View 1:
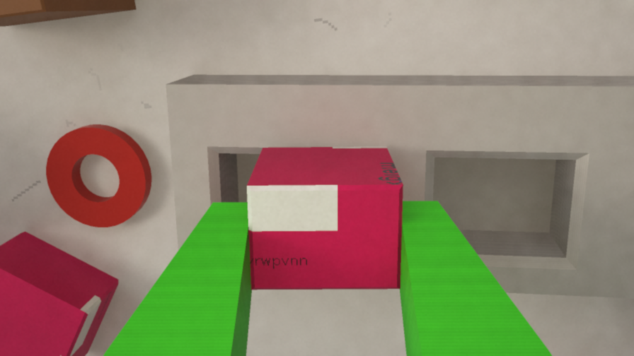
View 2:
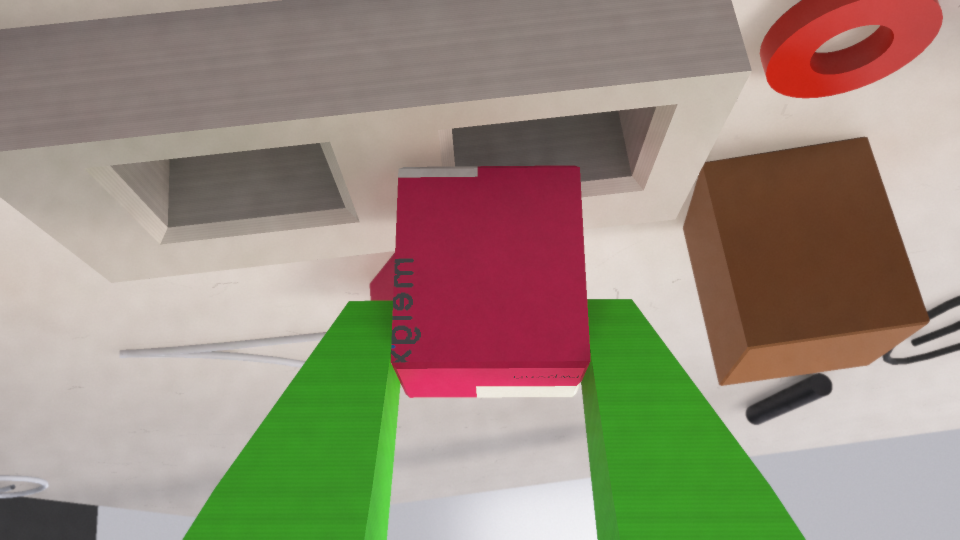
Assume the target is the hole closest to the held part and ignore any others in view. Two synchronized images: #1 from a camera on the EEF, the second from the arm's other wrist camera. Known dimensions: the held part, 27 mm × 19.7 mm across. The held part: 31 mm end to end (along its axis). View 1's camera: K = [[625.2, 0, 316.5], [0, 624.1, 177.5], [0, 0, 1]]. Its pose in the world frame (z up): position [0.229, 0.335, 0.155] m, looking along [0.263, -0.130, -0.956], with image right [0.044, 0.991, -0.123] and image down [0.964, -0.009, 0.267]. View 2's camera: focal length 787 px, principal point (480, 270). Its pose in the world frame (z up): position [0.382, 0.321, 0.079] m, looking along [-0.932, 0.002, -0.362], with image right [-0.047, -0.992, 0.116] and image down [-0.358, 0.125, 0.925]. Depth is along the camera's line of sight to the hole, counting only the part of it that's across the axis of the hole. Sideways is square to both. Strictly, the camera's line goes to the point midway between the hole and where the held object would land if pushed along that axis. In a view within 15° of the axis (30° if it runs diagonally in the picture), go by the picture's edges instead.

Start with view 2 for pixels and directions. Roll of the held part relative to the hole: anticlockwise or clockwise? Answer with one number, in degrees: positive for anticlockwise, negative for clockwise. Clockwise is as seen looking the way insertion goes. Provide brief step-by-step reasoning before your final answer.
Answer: Across its leading end, its midline runs from (409, 194) to (568, 193)
Matched to the hole, that would run from (409, 194) to (568, 193)
So it's rolled about 0°
Final answer: 0
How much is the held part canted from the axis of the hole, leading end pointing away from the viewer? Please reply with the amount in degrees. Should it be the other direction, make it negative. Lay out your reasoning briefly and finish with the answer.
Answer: Leading end at (489, 193)
30 mm back along its center line: (490, 377)
If it were straight, that would be at (513, 375)
The difference has a component of 0.7 px toward the viewer
At about 1.64 px/mm, that's 0.7 / 1.64 = 0.4 mm
Its tail end leans asin(0.4 / 30) = 1° that way, so its leading end points away from the viewer
Final answer: +1
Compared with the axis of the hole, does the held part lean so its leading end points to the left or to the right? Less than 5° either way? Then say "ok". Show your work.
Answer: Leading end at (489, 193)
30 mm back along its center line: (490, 377)
If it were straight, that would be at (513, 375)
The difference has a component of 22.9 px to the left
At about 6.8 px/mm, that's 22.9 / 6.8 = 3.4 mm
Its tail end leans asin(3.4 / 30) = 7° that way, so its leading end points to the right
Final answer: right
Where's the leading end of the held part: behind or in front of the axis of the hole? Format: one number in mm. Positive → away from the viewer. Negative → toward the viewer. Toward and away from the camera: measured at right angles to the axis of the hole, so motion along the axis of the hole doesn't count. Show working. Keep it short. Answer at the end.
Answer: View 2: leading end at (489, 193), hole at (551, 163)
View 1: leading end at (324, 189), hole at (282, 204)
Let g be the gap along the axis, d the offset away from view 2's camera, and s the offset to the right in view 2
s ≈ -10.5 mm
In view 2 it looks 3.0 mm out along the axis: 0.88 g + 0.47 d + 0.02 s = 3.0
In view 1 it looks -7.7 mm out along the axis: 0.35 g - 0.76 d + 0.54 s = -7.7
Solving: g = 1.8 mm, d = 3.5 mm
Final answer: +3.5
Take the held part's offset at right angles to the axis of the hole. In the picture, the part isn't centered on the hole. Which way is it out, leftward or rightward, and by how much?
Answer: Leftward, 10.5 mm
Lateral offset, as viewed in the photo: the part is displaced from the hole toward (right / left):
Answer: Left
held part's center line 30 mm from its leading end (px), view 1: (325, 237)
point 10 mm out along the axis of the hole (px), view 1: (274, 218)
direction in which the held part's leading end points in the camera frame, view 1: [0.01, -0.27, 0.96]
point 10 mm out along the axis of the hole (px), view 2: (561, 221)
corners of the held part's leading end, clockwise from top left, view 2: (404, 166), (574, 165), (563, 217), (415, 218)
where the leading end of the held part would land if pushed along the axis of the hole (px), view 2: (487, 183)
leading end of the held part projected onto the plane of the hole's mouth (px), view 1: (325, 186)
